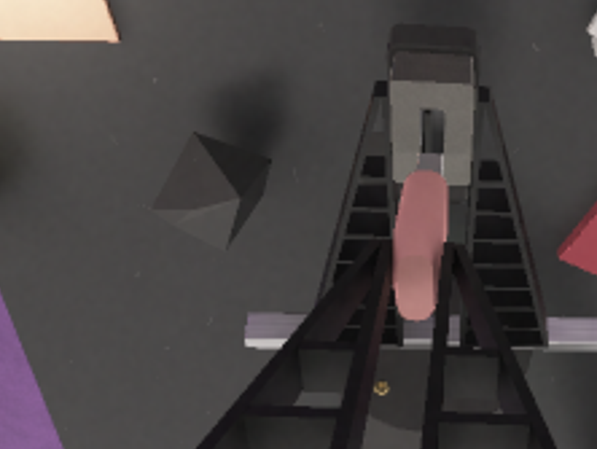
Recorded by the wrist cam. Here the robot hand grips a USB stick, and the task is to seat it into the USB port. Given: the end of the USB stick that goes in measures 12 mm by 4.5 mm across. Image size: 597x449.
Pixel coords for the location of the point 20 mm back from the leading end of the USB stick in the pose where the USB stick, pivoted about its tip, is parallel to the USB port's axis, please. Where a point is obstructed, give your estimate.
(428, 251)
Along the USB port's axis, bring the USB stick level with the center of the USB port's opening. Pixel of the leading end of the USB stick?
(432, 121)
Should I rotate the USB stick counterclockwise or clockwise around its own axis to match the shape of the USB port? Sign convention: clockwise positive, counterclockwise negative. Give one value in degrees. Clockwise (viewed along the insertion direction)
0
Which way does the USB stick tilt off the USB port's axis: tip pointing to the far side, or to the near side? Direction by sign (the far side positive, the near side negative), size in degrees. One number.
+7
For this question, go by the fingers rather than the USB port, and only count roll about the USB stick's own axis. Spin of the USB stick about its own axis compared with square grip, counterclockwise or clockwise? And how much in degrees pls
0°
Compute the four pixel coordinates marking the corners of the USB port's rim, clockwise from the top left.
(420, 108), (445, 109), (443, 162), (420, 161)
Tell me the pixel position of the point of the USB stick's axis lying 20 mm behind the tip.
(422, 238)
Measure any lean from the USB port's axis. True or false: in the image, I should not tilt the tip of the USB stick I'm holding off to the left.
False
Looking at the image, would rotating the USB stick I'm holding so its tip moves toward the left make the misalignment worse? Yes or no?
No
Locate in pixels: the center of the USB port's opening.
(432, 136)
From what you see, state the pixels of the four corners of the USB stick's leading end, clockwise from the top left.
(418, 152), (443, 153), (442, 211), (418, 209)
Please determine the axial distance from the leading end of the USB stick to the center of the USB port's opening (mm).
22
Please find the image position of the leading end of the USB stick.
(430, 182)
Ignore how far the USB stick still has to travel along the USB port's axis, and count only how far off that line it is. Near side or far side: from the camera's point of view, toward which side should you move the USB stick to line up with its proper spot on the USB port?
Far side
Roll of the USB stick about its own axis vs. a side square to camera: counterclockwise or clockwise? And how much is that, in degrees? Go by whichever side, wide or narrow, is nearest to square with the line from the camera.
7° counterclockwise
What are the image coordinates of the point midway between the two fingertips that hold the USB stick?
(418, 254)
